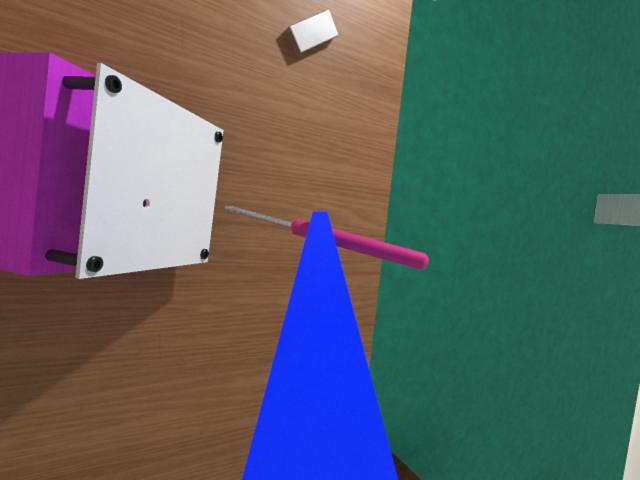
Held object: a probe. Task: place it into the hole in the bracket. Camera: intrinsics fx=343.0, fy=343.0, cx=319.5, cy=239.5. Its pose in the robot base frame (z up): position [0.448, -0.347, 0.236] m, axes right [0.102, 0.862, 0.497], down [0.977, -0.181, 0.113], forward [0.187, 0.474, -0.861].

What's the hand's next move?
Swing the probe's back end 7 degrees toward the top of the picture and 3 degrees nearer to the camera, pivoting on its tip. Move the probe 0.0034 m toward the bottom of the picture and 0.0020 m nearer to the camera. Then slide it straight in.
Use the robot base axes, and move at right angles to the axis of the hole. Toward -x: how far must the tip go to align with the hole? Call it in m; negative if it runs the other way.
-0.0029
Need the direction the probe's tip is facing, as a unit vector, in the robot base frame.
[-0.32, -0.67, -0.67]
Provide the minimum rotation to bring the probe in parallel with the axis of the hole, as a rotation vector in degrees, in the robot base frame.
[2, -6, 5]
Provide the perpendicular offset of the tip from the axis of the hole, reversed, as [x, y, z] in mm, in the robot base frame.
[2.9, -2.3, 1.4]
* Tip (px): (224,207)
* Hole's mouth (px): (146,203)
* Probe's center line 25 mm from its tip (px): (276,221)
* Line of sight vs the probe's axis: 62 degrees
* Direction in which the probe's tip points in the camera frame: [-0.94, -0.26, 0.19]
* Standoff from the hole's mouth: 0.0394 m
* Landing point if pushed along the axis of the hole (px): (150,197)
